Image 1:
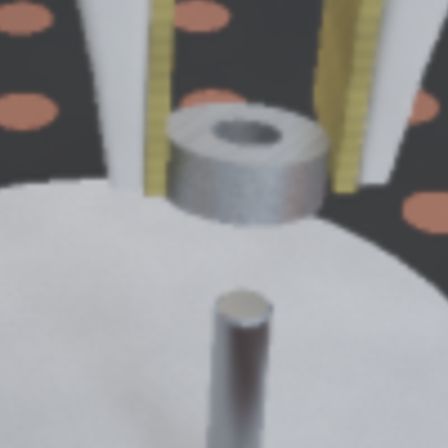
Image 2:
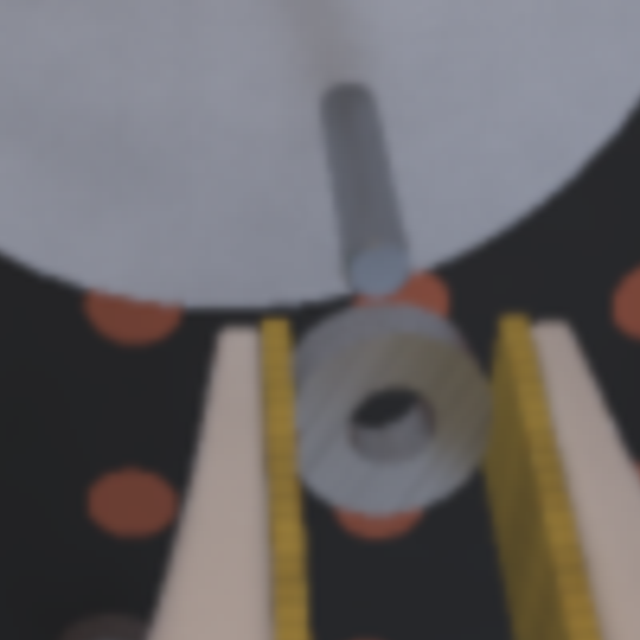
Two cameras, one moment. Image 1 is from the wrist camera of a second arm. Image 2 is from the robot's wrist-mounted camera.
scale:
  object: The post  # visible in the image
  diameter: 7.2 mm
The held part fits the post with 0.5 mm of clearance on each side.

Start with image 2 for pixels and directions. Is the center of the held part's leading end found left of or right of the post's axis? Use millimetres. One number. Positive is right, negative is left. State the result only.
-2.0
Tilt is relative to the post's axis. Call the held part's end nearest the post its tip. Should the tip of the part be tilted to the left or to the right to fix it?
The tip should be tilted to the right.
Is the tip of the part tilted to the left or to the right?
The tip is tilted to the left.
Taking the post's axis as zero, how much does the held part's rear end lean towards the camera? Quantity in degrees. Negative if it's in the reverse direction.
9.7
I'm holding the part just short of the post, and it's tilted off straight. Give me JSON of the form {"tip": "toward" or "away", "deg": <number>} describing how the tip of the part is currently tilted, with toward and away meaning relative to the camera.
{"tip": "away", "deg": 9.7}
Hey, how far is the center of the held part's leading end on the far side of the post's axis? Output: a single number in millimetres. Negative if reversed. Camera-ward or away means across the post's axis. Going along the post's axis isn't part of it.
1.9
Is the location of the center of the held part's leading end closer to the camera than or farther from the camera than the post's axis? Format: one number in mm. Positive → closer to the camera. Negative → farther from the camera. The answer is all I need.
-1.9
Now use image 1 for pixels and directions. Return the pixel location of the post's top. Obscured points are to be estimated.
(243, 304)
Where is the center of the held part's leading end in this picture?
(240, 194)
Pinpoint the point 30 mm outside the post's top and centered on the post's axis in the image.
(257, 89)
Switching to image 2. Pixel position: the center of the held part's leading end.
(377, 391)
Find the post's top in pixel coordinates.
(378, 272)
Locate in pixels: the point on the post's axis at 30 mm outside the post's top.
(410, 453)
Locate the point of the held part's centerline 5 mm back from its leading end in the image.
(387, 414)
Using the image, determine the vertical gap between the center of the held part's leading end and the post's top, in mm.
17.6 mm
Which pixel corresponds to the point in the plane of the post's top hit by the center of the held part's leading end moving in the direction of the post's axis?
(361, 290)
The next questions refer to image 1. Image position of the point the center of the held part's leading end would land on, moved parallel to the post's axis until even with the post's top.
(232, 316)
